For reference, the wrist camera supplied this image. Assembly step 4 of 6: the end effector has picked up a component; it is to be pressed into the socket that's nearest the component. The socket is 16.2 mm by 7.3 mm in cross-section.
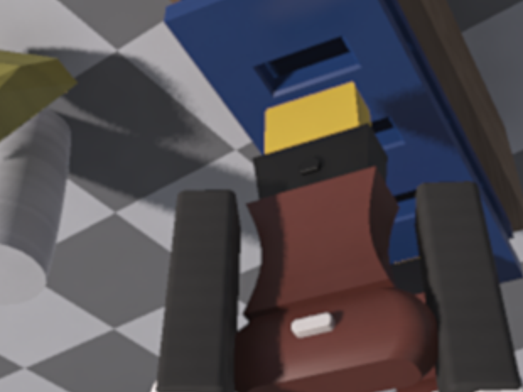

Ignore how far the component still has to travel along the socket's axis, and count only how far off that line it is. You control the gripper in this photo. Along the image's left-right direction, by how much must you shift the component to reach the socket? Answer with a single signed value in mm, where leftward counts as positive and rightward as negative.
+1.4 mm

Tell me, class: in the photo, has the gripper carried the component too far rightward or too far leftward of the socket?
It has carried it too far rightward.

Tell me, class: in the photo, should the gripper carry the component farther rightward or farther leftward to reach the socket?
It should carry it farther leftward.

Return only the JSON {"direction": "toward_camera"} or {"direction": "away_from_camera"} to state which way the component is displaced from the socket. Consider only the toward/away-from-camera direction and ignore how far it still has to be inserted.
{"direction": "toward_camera"}

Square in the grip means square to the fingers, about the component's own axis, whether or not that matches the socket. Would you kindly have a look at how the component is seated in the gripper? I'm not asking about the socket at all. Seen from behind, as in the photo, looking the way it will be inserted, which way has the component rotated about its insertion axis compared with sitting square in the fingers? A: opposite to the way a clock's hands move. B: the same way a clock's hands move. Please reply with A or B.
A

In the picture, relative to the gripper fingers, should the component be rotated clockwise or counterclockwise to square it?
It should be rotated clockwise.

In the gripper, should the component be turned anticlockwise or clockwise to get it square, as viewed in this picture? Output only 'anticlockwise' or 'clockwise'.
clockwise
